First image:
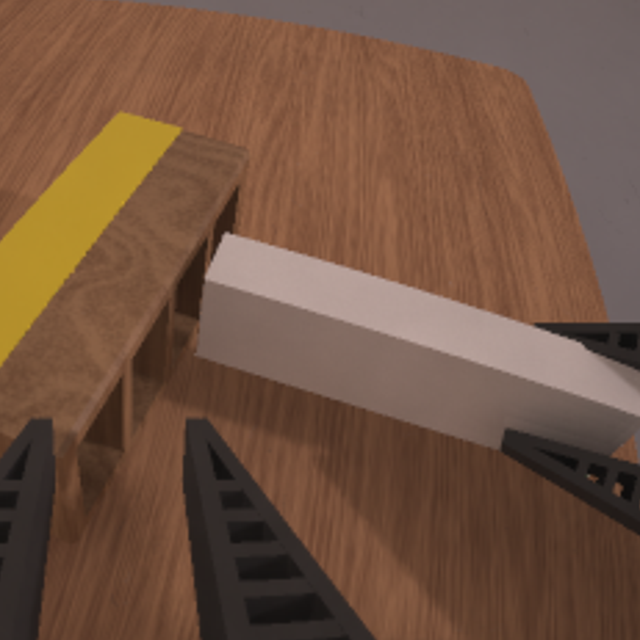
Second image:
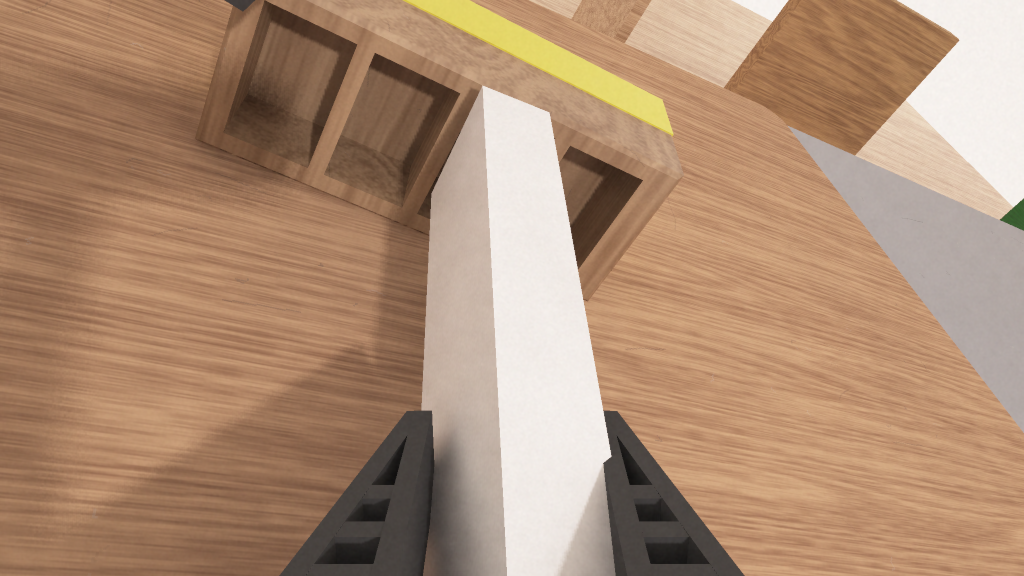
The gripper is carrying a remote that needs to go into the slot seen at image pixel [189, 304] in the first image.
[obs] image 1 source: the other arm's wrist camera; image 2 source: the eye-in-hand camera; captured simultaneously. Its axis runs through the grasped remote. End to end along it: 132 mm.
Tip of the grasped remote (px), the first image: (209, 296)
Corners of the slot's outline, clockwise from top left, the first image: (208, 233), (199, 320), (170, 371), (176, 285)
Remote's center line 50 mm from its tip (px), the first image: (373, 346)
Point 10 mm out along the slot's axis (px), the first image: (219, 315)
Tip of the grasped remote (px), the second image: (488, 153)
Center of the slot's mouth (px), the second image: (483, 177)
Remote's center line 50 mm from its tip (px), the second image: (494, 273)
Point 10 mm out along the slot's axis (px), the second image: (482, 196)
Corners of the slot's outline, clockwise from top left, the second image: (476, 101), (555, 138), (489, 244), (416, 213)
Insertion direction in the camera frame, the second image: [0.01, -0.63, 0.77]
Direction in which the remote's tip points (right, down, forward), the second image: [-0.05, -0.66, 0.75]
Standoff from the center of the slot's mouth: 7 mm
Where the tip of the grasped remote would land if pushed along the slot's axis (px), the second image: (489, 140)
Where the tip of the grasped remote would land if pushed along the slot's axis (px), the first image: (186, 288)
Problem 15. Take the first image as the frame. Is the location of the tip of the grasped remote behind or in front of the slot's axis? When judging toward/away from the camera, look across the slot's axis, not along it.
In front
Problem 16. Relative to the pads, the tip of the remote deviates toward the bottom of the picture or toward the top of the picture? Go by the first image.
Down
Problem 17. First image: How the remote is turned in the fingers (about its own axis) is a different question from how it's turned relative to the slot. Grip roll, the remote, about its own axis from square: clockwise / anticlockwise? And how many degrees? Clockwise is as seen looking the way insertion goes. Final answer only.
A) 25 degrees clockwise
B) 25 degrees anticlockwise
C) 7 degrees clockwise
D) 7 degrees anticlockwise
A
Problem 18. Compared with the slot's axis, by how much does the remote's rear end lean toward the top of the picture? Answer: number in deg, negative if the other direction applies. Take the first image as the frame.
3
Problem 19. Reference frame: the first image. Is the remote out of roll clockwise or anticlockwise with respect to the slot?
Anticlockwise
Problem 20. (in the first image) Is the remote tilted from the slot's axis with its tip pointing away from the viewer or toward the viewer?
Toward
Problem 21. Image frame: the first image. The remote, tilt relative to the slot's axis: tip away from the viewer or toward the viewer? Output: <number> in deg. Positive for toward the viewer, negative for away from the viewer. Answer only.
3
